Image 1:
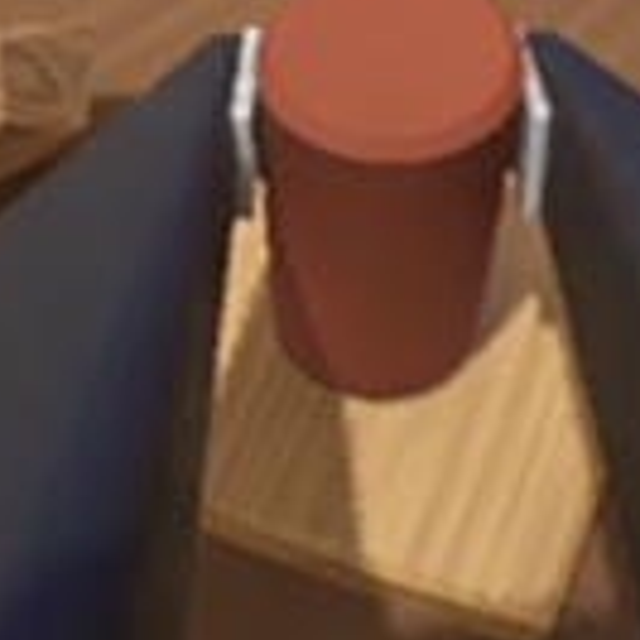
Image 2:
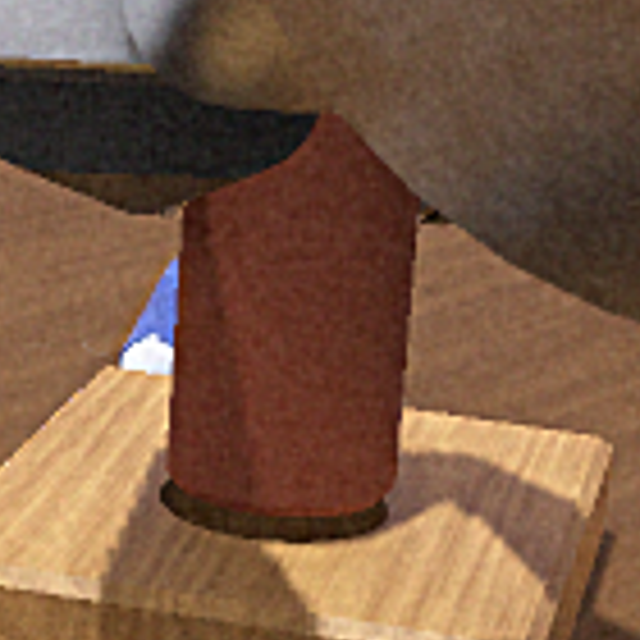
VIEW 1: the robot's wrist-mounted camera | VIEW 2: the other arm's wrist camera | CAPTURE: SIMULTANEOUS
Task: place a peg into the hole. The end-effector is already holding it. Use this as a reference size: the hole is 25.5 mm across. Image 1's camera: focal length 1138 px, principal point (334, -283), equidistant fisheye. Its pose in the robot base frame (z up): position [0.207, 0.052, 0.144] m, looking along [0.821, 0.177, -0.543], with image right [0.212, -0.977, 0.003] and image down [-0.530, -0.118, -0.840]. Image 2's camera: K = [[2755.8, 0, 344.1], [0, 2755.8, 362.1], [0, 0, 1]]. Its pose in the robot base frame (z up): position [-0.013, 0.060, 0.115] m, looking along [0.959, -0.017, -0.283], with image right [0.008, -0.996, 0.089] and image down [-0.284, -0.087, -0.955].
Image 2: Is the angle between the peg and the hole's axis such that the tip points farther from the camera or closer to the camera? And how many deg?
Closer, 3 degrees
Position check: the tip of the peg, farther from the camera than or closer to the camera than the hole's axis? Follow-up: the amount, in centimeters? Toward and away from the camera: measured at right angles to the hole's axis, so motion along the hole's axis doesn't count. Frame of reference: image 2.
Closer, 0.2 cm
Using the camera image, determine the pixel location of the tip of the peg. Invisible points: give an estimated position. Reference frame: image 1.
(375, 311)
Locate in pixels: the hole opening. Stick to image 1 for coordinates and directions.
(373, 307)
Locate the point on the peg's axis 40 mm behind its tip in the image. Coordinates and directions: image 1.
(387, 103)
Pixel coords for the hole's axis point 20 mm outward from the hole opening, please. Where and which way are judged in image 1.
(379, 226)
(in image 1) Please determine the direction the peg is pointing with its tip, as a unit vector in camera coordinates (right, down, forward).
[0.00, 0.87, 0.50]
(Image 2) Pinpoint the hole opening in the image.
(274, 501)
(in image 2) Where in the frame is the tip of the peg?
(279, 487)
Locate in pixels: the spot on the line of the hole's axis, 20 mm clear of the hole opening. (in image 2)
(289, 328)
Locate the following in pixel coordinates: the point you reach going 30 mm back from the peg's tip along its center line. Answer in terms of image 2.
(299, 218)
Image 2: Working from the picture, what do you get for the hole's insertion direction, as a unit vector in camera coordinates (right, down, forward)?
[-0.09, 0.95, 0.28]
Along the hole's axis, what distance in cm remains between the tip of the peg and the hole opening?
0.2 cm
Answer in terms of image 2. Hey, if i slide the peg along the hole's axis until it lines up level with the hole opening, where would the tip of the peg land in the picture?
(278, 507)
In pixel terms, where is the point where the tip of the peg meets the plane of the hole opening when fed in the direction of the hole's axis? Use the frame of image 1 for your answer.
(375, 319)
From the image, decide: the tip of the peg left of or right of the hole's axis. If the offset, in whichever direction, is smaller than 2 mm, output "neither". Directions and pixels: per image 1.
neither
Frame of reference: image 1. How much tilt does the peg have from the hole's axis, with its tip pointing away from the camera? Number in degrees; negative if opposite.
-3
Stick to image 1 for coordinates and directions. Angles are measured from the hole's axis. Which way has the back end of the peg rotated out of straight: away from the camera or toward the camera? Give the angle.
Away from the camera, 3°
